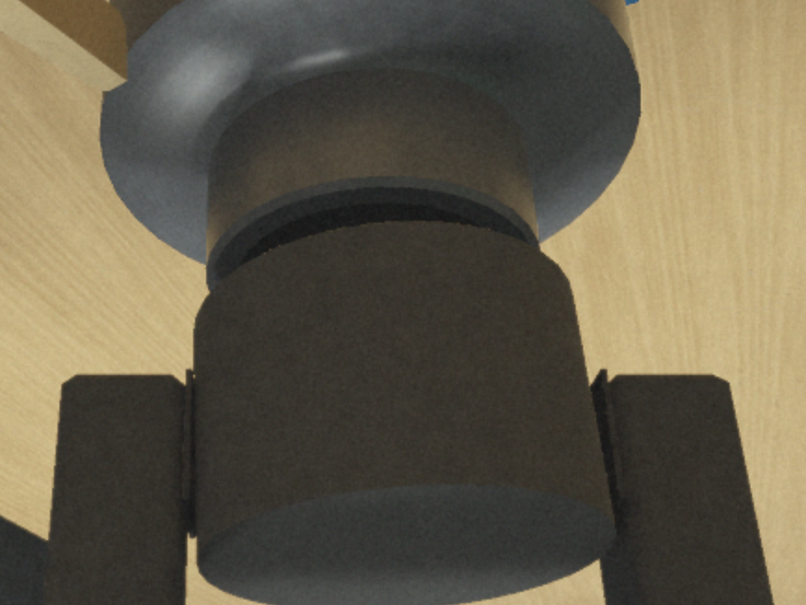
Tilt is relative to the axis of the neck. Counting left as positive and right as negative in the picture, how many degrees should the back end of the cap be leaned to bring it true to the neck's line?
2°

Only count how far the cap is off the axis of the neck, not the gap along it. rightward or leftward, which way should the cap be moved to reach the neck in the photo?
leftward

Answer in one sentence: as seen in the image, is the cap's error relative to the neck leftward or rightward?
Its error is rightward.

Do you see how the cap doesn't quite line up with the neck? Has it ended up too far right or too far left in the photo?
It's ended up too far right.
